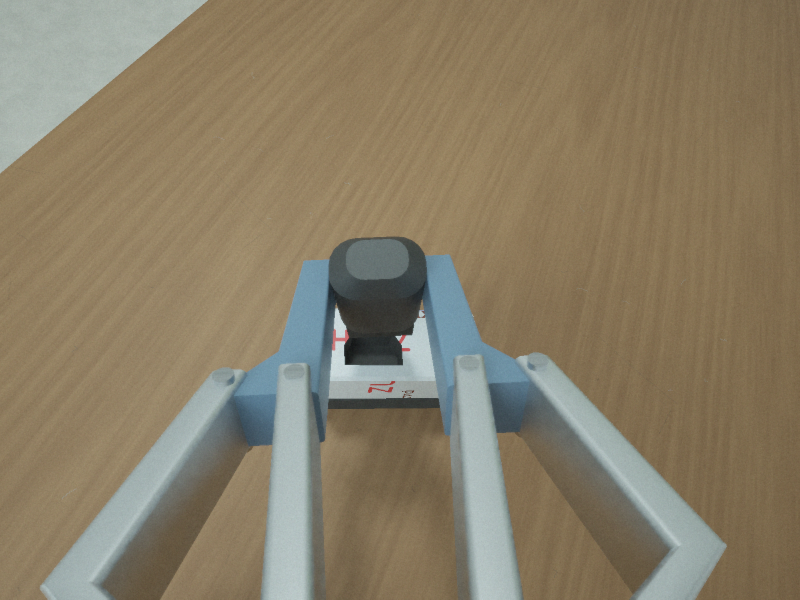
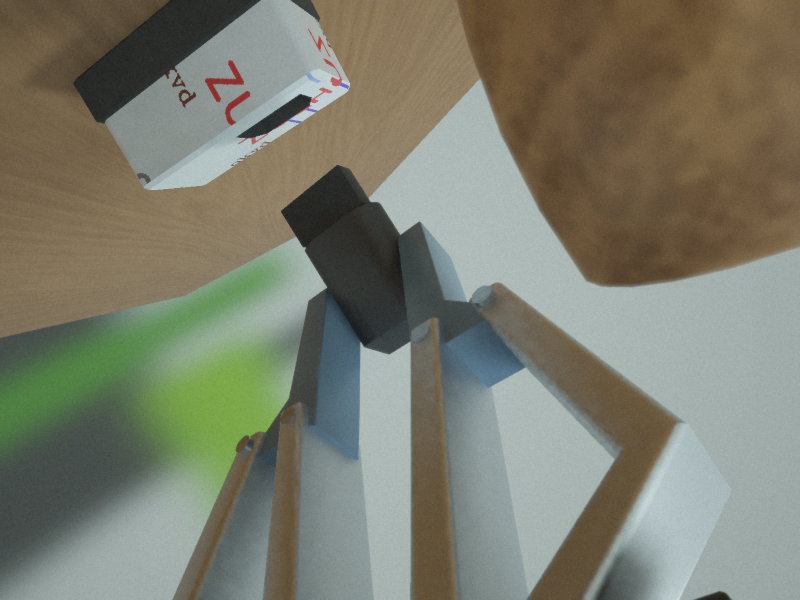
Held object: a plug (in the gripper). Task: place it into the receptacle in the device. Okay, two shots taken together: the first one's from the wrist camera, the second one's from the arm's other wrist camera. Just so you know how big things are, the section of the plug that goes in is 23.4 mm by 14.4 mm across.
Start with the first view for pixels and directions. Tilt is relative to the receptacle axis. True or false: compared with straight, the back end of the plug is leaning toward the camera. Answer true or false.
true
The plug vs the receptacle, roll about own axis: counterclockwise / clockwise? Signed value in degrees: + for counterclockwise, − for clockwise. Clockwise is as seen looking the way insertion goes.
1
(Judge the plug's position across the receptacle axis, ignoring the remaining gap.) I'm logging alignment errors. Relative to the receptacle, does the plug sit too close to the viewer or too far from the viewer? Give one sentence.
It sits too far from the viewer.
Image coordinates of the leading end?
[379, 318]
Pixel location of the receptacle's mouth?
[373, 348]
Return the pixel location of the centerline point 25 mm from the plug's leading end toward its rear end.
[378, 295]
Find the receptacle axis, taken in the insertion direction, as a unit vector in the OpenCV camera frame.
[-0.14, 0.49, 0.86]
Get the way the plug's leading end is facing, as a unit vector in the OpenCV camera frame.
[-0.02, 0.32, 0.95]
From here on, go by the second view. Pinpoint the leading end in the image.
[319, 190]
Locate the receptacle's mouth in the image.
[278, 118]
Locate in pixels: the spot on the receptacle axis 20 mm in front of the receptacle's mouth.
[310, 177]
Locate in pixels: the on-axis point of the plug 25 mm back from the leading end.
[361, 257]
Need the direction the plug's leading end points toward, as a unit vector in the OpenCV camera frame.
[-0.53, -0.84, 0.07]
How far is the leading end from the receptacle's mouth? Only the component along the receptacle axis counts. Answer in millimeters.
24.3 mm
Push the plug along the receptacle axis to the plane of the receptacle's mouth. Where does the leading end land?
[279, 118]
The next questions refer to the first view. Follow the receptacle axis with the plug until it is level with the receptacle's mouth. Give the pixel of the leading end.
[373, 345]
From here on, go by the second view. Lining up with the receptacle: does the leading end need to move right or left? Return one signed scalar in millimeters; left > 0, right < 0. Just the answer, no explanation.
0.4
